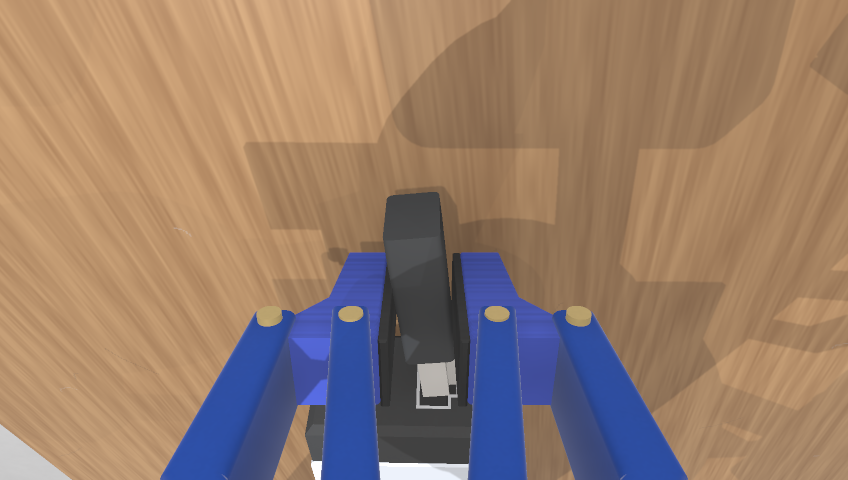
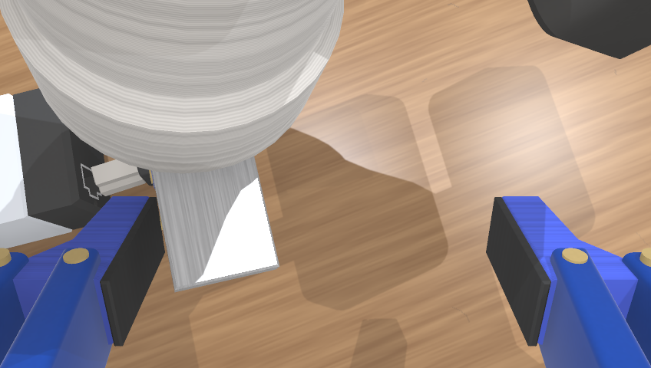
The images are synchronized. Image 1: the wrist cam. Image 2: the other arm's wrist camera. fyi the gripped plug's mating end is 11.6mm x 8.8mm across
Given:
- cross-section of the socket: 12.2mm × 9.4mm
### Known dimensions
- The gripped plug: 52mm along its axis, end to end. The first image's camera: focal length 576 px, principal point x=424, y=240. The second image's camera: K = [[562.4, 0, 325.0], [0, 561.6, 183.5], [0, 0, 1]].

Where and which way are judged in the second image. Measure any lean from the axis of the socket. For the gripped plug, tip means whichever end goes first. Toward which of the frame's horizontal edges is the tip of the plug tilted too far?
Toward the bottom edge

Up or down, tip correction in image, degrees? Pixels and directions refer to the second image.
Up 4°

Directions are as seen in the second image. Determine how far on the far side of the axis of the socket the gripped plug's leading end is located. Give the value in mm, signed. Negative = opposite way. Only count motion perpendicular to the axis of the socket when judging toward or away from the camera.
0

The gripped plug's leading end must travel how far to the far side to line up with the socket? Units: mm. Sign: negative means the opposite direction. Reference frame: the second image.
0

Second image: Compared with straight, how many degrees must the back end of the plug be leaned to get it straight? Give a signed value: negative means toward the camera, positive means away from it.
-8°

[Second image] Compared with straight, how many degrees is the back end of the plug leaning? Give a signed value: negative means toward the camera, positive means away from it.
+8°

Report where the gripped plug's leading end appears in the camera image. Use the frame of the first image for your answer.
x=436, y=378

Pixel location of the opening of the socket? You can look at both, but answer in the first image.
x=433, y=384

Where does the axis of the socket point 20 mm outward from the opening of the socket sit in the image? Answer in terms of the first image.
x=434, y=338

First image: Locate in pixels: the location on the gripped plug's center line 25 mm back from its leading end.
x=425, y=309

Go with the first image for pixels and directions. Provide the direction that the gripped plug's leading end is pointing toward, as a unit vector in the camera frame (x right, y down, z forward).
[0.11, 0.79, 0.61]

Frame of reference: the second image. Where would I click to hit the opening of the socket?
x=91, y=180

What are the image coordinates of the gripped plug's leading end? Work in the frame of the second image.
x=98, y=180

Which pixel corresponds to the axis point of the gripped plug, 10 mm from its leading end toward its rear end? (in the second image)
x=126, y=171

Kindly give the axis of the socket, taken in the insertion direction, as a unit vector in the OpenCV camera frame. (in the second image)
[-0.97, 0.25, -0.01]

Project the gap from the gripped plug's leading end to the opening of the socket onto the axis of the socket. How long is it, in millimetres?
2 mm

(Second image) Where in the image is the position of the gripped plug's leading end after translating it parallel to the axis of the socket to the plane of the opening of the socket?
x=92, y=182

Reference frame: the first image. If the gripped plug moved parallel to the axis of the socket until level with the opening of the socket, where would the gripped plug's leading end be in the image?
x=435, y=382
